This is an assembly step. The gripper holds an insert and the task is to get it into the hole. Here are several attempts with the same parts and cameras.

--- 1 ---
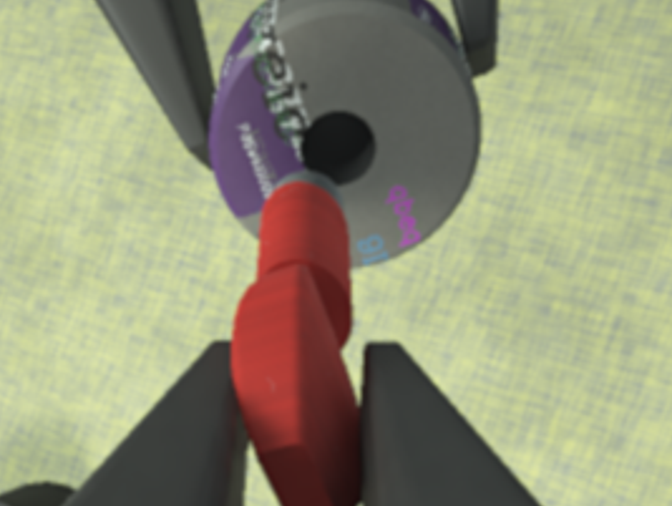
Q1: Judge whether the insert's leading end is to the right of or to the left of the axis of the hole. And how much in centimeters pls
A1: Left, 0.47 cm

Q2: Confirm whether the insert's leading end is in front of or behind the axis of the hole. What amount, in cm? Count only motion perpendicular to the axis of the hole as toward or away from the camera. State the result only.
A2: Behind, 0.37 cm
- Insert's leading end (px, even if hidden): (305, 206)
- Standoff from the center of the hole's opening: 1.05 cm

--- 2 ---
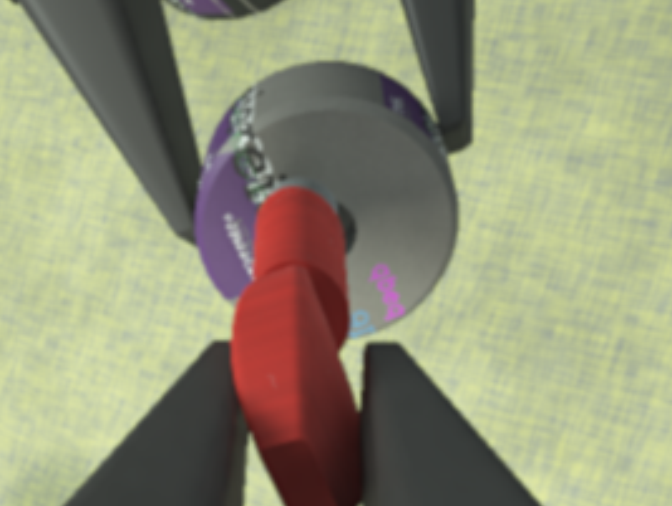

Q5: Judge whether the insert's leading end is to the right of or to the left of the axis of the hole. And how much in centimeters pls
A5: Left, 0.29 cm

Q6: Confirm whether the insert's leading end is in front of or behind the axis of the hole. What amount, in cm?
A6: In front, 0.64 cm
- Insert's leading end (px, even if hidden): (299, 212)
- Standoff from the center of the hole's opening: 0.60 cm

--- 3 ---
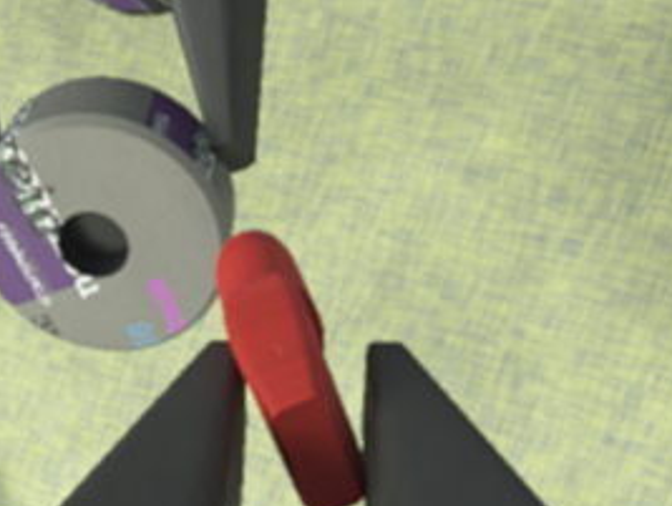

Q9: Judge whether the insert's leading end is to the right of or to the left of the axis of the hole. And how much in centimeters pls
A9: Right, 2.40 cm

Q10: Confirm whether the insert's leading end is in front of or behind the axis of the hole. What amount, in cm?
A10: In front, 0.77 cm
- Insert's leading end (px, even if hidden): (253, 264)
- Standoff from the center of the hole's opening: 0.74 cm

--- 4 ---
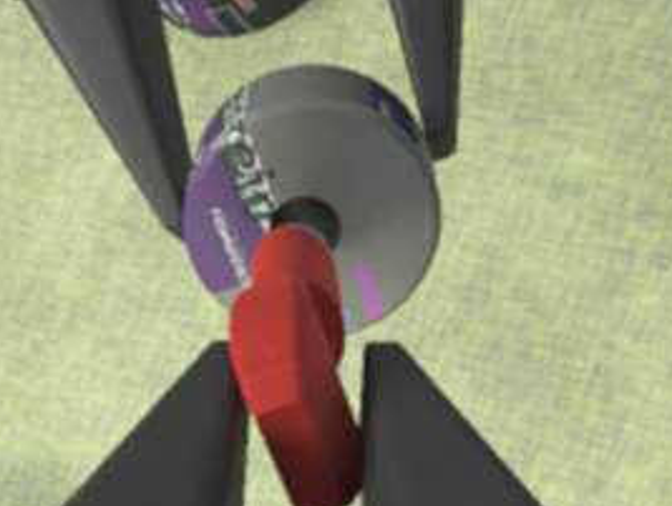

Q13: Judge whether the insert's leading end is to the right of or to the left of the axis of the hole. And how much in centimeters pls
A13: Left, 0.14 cm

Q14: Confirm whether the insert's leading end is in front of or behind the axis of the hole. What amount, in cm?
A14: In front, 0.03 cm
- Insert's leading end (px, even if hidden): (294, 259)
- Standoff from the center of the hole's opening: 0.99 cm

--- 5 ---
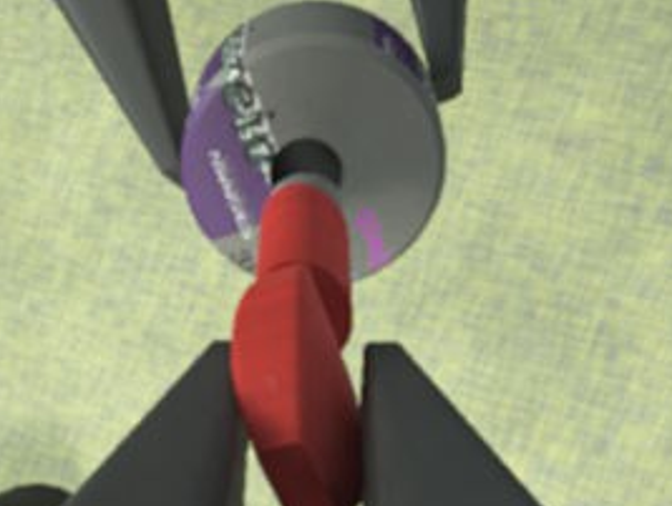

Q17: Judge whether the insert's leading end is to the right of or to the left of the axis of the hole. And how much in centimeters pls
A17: 0.00 cm

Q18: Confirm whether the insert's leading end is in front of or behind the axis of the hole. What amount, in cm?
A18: In front, 0.02 cm
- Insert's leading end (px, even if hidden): (305, 208)
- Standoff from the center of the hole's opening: 1.14 cm
